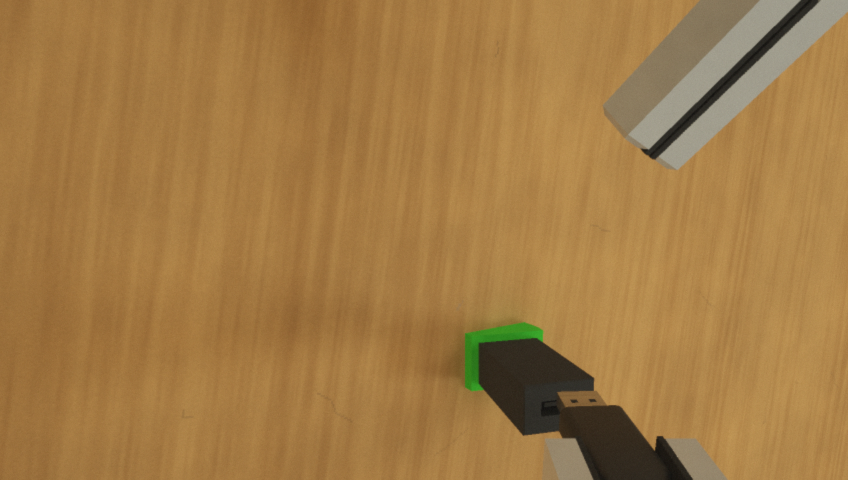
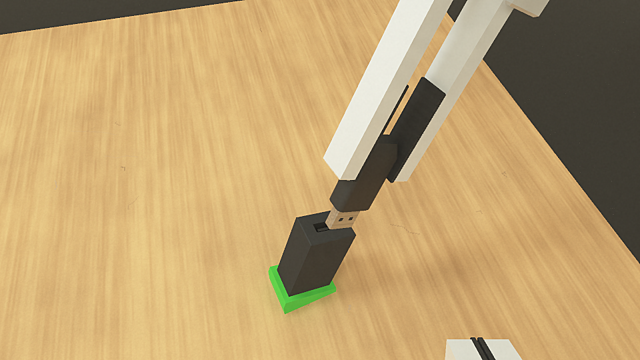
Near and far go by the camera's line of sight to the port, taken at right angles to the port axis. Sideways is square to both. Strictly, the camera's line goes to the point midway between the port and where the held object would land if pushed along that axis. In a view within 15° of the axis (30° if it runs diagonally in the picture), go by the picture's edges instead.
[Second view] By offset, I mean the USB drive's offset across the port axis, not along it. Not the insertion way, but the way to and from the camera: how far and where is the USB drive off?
5.1 mm too close to the camera
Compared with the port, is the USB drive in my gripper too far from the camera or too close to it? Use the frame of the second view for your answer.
It's too close to the camera.
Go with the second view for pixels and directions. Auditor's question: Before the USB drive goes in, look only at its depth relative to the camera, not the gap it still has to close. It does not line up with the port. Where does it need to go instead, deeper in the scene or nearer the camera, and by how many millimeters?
Deeper in the scene, 5.1 mm
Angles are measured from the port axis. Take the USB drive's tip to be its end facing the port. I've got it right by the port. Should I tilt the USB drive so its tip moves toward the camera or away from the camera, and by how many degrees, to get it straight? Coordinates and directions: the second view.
Tip away from the camera, 11°
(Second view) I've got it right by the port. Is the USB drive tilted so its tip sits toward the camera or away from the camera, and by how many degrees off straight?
Tip toward the camera, 11°
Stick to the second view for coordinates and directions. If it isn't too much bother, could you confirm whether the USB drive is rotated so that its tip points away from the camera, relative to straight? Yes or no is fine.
No
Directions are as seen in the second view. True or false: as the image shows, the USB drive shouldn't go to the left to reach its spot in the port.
False
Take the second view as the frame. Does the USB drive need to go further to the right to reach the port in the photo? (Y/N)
N
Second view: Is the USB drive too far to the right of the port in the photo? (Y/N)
Y
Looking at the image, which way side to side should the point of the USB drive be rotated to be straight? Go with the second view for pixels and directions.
Right
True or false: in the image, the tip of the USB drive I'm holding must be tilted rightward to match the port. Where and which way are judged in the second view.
True
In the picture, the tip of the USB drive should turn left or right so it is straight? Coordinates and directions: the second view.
right
